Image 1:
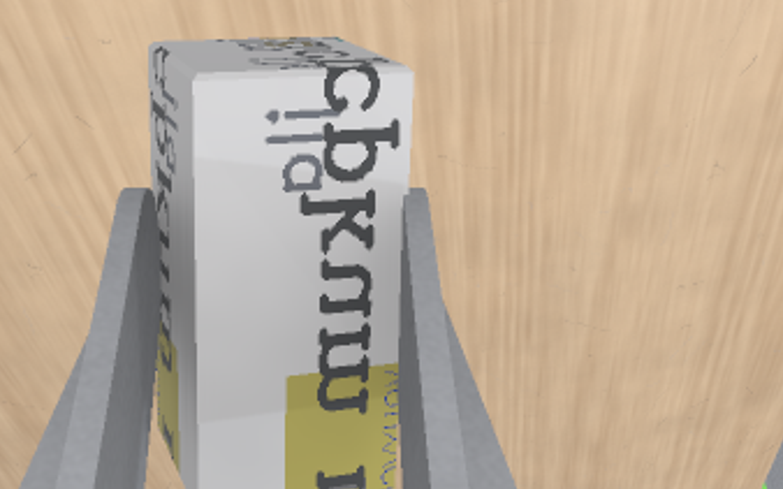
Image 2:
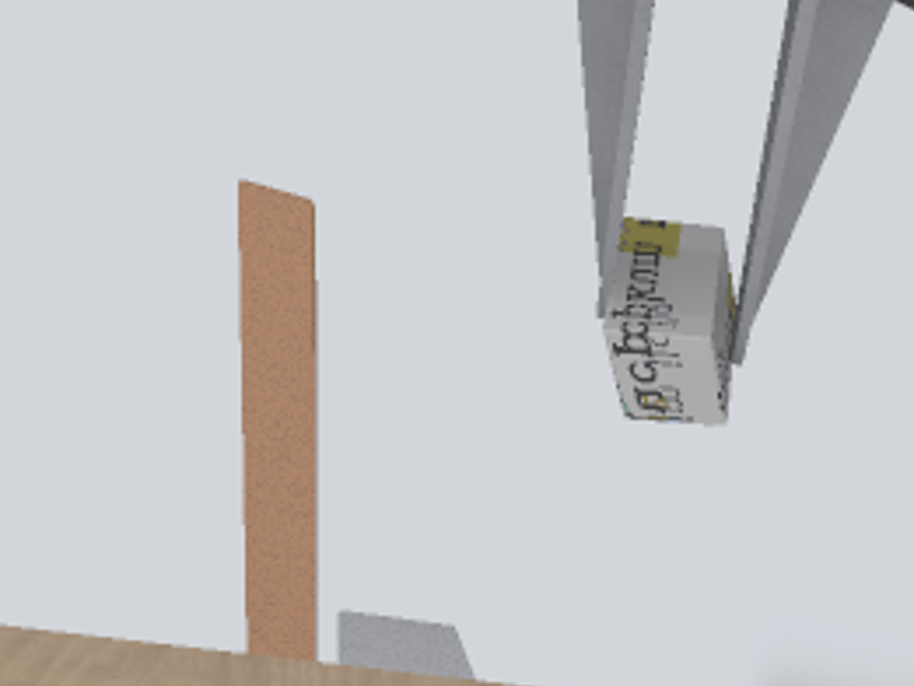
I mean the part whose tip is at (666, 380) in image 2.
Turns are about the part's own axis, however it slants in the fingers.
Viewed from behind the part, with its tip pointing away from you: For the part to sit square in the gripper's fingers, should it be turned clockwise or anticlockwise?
anticlockwise
